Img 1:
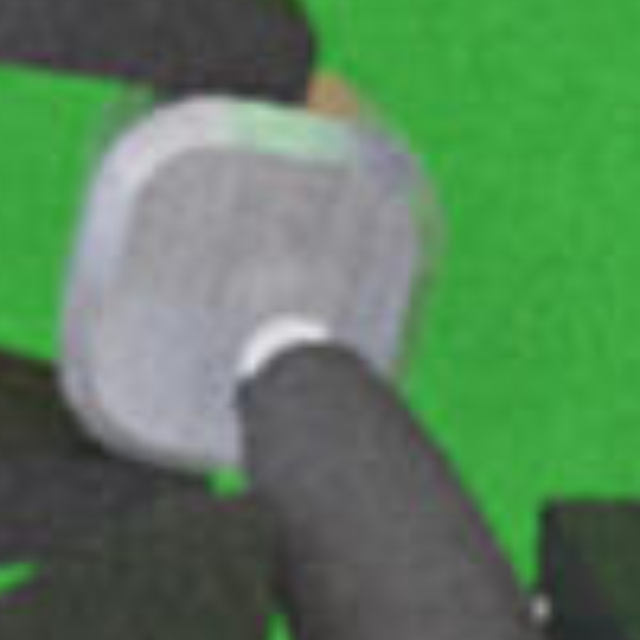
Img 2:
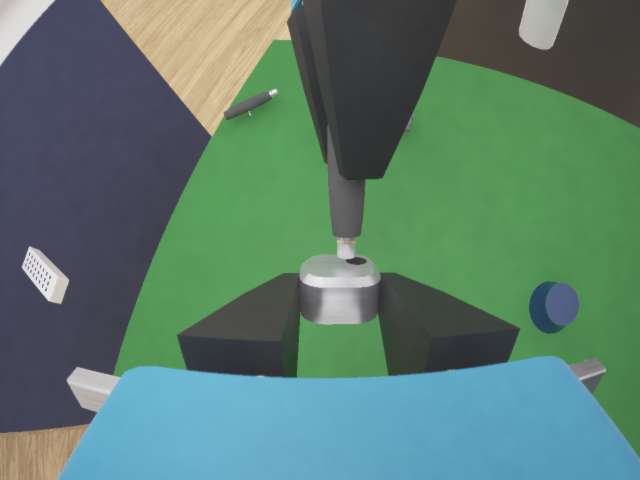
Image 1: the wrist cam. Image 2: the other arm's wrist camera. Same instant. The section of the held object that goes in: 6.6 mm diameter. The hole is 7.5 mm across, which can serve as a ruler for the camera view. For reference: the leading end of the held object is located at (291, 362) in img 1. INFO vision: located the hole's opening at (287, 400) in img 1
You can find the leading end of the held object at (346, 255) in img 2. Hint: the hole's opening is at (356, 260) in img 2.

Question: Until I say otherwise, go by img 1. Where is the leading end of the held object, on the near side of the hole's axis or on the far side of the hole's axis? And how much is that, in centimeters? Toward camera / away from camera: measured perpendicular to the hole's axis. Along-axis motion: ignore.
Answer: Near side, 0.36 cm
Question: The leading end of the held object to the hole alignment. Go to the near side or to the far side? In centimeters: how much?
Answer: Far side, 0.36 cm
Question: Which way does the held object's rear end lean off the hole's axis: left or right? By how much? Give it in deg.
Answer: Right, 3°
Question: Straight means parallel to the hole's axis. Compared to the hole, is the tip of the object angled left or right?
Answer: Left.
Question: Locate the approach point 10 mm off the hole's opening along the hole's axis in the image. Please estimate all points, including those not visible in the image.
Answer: (304, 460)
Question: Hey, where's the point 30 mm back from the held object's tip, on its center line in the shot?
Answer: (382, 564)
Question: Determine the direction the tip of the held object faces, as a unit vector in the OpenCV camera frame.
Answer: [-0.15, -0.32, 0.93]
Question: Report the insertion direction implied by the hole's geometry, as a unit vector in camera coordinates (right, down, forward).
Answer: [-0.09, -0.33, 0.94]
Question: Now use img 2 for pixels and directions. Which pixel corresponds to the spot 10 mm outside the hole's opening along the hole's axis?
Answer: (357, 233)
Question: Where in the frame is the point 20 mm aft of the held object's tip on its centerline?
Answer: (346, 199)
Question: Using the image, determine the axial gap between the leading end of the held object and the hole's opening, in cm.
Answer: 0.22 cm
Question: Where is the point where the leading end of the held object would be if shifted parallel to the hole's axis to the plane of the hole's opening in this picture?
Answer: (346, 261)
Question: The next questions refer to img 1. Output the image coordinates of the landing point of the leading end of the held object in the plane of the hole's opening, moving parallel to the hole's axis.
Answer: (287, 351)
